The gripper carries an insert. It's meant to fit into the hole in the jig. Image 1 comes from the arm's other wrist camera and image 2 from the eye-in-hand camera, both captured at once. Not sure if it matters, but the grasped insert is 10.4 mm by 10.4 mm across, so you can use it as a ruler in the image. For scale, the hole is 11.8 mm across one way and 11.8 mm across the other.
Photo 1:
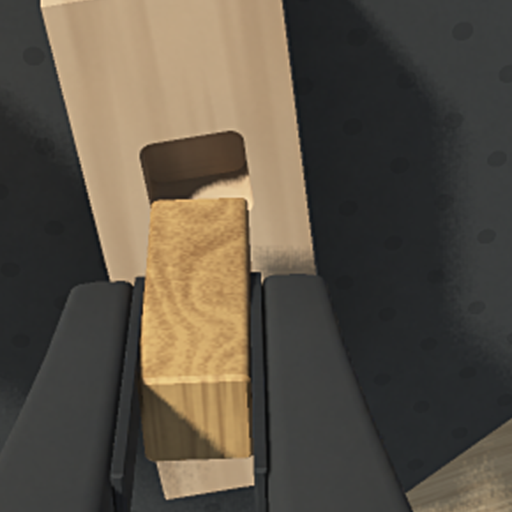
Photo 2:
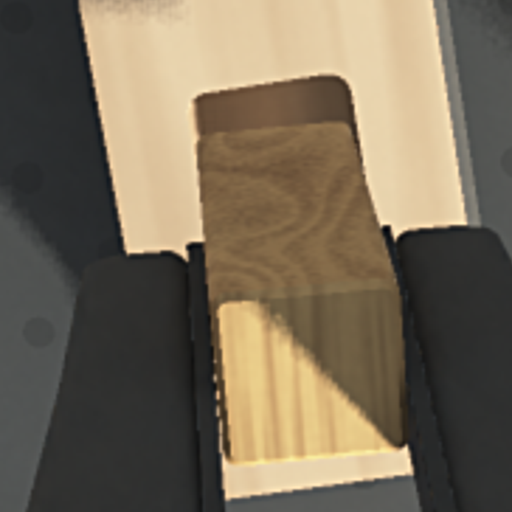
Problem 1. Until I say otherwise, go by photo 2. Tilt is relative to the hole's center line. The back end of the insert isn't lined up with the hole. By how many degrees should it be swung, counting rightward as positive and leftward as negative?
-5.7°

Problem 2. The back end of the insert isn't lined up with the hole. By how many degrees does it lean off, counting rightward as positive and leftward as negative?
+5.7°

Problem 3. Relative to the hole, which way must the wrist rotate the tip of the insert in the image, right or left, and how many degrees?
Right, 5.7 degrees

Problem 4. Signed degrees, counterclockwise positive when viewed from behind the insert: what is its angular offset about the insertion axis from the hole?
-5.0

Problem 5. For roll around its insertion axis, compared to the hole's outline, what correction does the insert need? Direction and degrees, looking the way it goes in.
Counterclockwise 5.0°

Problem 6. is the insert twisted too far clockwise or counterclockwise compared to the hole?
clockwise

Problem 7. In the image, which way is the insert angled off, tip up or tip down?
Tip up

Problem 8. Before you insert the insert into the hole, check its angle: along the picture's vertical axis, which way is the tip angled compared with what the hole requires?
Up

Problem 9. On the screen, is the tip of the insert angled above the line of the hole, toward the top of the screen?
Yes
